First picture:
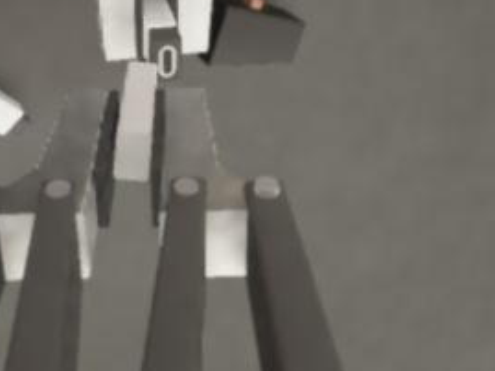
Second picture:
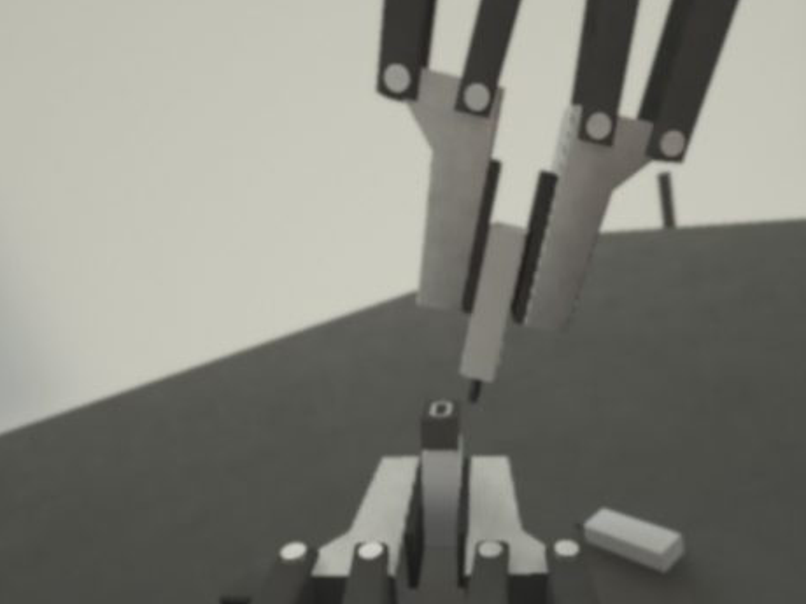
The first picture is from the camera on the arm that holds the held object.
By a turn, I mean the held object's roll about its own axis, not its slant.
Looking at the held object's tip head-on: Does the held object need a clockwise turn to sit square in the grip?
yes
